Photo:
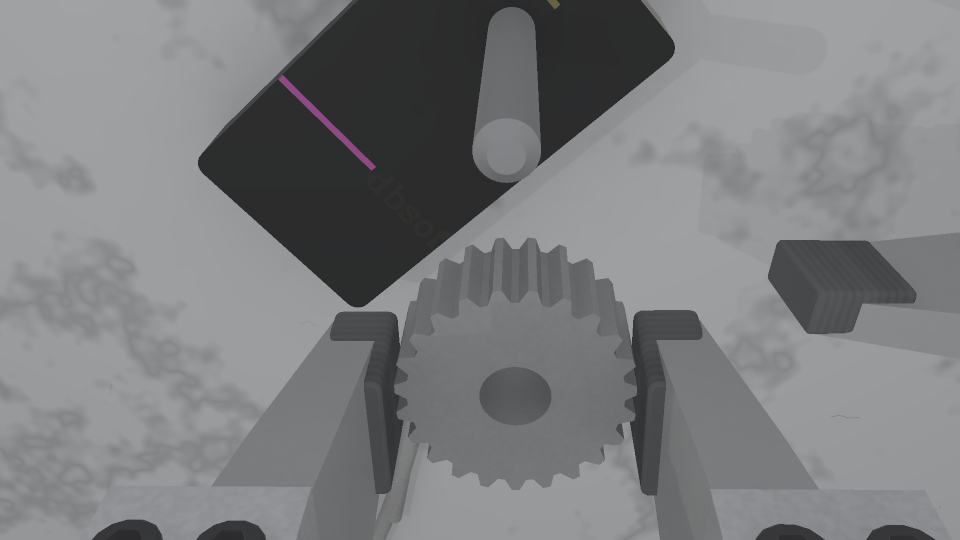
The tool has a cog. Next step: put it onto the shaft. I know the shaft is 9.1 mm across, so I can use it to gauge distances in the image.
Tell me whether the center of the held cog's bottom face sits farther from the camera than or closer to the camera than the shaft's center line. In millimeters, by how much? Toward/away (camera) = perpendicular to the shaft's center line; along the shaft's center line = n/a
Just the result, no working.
27.8 mm farther
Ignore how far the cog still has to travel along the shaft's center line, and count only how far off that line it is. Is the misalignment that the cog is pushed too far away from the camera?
Yes
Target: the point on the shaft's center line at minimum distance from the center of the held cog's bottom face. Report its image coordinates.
(506, 157)
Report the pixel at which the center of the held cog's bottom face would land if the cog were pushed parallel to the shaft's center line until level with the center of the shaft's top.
(516, 335)
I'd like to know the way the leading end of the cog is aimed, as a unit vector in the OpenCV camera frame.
[0.04, -0.48, 0.87]
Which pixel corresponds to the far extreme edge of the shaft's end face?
(506, 174)
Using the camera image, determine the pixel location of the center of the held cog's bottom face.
(516, 336)
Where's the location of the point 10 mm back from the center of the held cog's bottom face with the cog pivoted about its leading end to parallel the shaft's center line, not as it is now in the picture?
(515, 376)
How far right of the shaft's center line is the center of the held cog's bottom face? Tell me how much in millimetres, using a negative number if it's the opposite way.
1.9
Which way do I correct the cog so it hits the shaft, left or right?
left
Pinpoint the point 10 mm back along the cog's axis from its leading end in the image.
(515, 376)
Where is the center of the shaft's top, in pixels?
(506, 156)
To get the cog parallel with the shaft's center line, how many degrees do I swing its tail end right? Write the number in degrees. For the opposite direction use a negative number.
0
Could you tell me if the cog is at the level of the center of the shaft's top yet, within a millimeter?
Yes
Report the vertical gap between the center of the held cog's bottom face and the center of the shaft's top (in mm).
0.2
